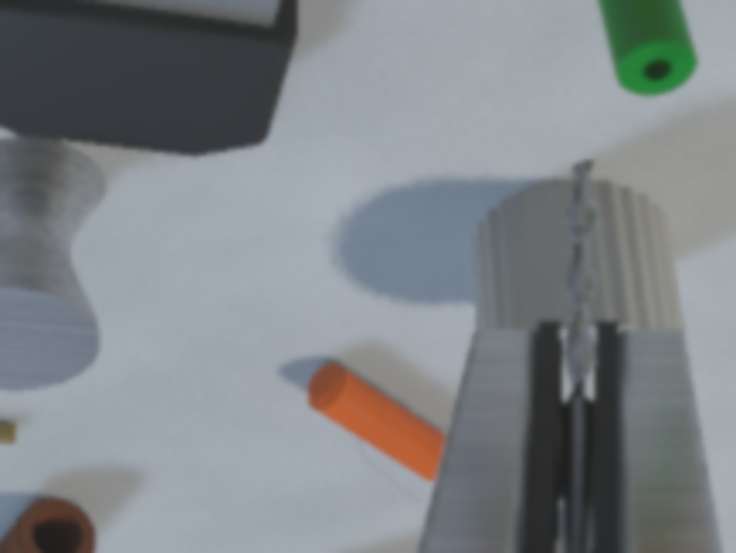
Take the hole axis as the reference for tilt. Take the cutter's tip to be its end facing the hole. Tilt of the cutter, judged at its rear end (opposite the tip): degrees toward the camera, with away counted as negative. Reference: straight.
-2.7°
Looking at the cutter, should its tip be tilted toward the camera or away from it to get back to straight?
away
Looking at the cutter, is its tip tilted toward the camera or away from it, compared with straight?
toward
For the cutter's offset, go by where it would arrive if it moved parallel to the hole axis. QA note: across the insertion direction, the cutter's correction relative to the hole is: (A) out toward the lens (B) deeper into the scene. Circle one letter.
A
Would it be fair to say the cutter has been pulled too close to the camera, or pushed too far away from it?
pushed
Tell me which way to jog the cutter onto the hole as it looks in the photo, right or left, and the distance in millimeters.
Right, 10.4 millimeters
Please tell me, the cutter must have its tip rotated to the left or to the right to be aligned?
To the left.
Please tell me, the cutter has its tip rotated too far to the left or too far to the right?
Too far to the right.
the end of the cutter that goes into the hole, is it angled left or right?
right
